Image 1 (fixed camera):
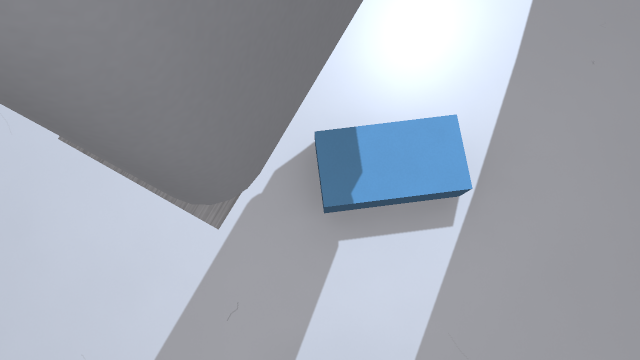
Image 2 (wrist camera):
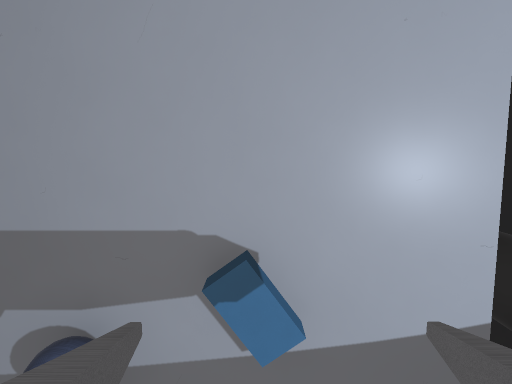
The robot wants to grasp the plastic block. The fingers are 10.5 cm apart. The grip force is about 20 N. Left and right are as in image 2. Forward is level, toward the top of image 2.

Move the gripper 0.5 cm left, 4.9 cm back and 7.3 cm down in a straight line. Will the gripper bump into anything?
No
